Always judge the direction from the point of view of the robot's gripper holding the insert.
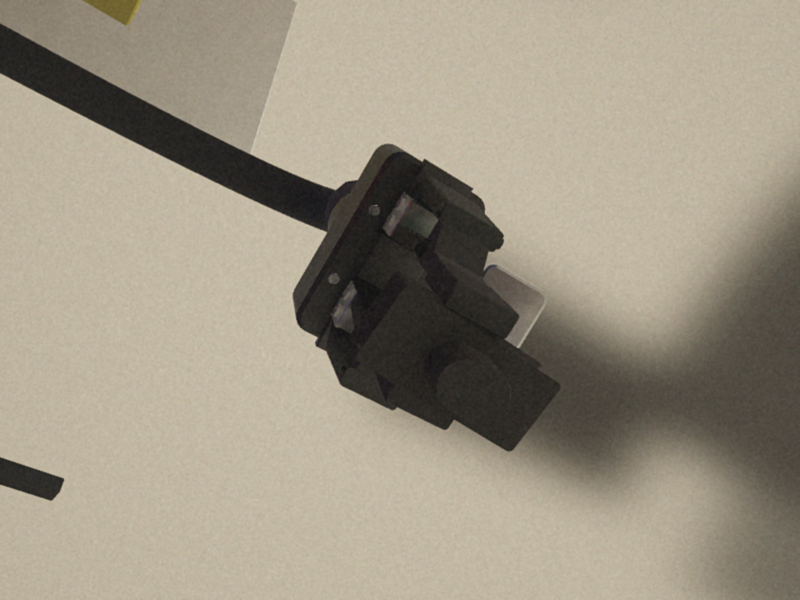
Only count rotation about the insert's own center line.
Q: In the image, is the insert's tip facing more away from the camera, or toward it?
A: toward
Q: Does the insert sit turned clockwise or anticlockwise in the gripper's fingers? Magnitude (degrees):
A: anticlockwise, 4°
